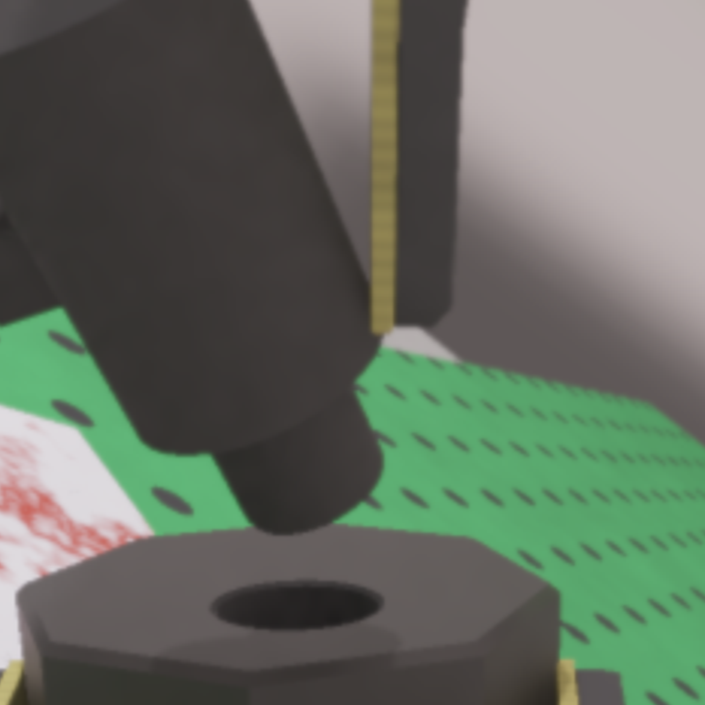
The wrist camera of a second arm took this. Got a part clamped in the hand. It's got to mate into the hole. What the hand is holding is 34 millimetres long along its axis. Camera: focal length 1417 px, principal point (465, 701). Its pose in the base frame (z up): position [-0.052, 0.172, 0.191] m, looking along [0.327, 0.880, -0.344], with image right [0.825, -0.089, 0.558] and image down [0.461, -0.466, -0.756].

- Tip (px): (315, 487)
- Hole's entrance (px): (297, 603)
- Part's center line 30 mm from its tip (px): (103, 62)
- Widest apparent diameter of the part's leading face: 145 px
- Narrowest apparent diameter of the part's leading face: 74 px
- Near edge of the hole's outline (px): (298, 628)
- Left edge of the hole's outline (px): (215, 606)
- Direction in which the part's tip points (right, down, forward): [0.32, 0.69, 0.65]
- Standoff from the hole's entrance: 9.5 mm
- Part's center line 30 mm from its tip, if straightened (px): (297, 7)
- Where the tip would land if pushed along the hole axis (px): (320, 618)
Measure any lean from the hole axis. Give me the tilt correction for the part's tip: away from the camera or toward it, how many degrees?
Toward the camera, 20°
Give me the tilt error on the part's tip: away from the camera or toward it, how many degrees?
Away from the camera, 20°
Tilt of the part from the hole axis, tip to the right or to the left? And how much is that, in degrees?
Right, 21°
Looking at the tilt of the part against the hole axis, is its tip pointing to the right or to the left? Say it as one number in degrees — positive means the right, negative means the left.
+21
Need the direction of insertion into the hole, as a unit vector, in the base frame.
[0.55, -0.12, -0.83]
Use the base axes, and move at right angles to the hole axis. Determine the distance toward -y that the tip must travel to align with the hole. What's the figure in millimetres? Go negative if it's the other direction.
-3.8
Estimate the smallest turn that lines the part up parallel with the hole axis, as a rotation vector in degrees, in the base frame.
[-15, 21, -13]
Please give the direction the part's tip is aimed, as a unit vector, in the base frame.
[0.80, 0.22, -0.56]
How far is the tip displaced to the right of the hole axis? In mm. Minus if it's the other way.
+1.6
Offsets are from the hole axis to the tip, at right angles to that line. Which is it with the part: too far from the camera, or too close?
Too close to the camera, 3.9 mm.
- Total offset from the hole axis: 4.2 mm
